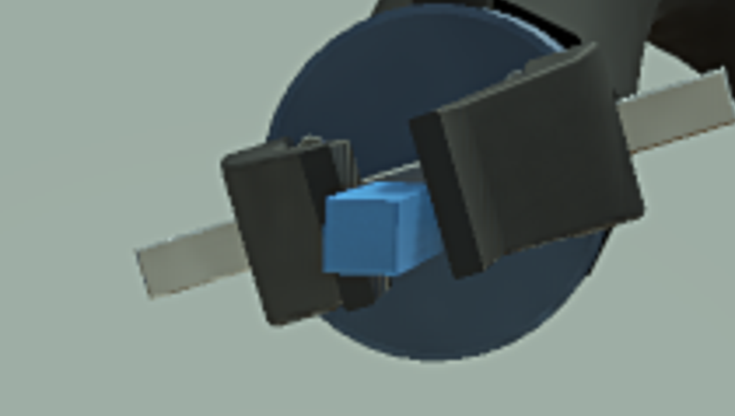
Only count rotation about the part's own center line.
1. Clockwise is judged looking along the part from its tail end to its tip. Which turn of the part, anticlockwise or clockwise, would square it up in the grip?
Clockwise
